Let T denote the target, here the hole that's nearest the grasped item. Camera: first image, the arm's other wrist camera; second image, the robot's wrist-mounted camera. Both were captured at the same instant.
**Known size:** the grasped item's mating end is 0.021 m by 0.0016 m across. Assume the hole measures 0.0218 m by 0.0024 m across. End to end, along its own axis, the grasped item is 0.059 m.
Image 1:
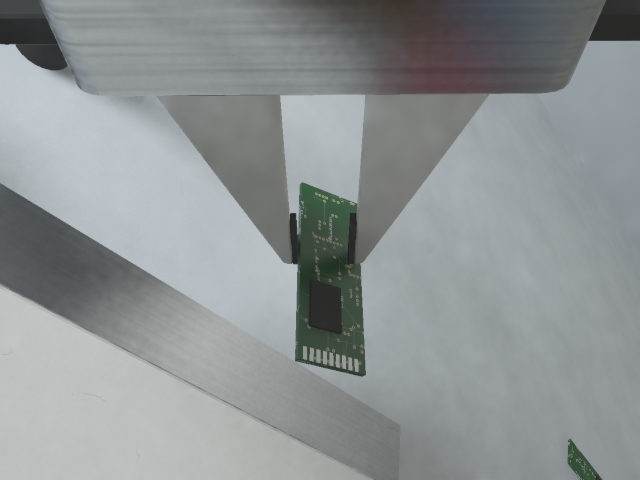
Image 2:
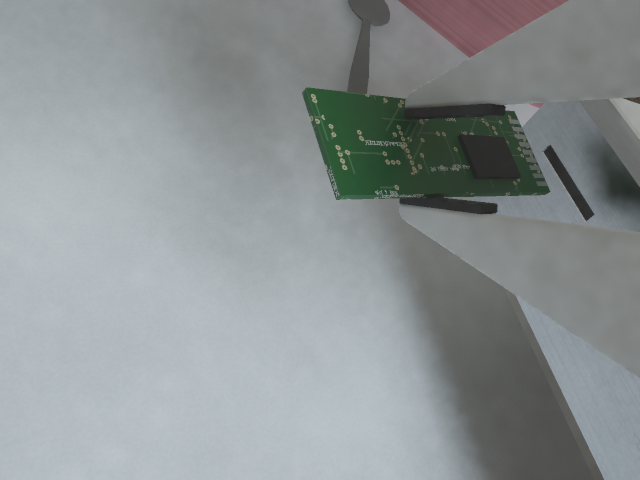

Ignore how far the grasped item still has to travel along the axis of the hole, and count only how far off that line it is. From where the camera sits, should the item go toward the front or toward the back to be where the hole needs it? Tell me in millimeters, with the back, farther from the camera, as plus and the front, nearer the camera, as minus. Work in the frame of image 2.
-2.8 mm
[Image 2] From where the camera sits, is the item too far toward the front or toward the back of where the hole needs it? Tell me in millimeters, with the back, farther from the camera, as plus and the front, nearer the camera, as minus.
+2.8 mm
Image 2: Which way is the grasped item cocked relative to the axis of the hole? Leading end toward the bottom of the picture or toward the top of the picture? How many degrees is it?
up, 6 degrees
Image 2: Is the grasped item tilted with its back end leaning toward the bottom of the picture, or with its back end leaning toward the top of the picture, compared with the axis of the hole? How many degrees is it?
down, 6 degrees
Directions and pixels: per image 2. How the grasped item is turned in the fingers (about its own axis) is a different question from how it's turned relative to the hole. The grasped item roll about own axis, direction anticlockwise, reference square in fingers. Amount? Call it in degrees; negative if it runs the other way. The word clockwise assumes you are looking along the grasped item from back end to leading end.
32
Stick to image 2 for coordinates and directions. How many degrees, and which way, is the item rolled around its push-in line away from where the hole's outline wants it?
12° clockwise.
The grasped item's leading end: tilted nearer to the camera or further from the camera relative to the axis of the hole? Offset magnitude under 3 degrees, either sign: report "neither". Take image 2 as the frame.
further
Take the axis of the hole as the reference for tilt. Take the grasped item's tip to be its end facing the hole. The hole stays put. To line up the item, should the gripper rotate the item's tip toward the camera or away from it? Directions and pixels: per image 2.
Rotate the tip 9° toward the camera.
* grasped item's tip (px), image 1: [331, 368]
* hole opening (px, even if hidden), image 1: [306, 403]
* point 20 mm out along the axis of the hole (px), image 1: [317, 334]
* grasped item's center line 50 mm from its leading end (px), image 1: [329, 215]
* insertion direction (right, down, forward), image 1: [-0.13, 0.74, -0.66]
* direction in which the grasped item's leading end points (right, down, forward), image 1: [0.00, 0.83, -0.56]
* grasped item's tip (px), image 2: [529, 152]
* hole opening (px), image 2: [566, 181]
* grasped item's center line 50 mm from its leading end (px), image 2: [359, 143]
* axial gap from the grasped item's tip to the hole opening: 11.4 mm
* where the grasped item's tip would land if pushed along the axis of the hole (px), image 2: [563, 160]
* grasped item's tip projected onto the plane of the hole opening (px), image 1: [325, 409]
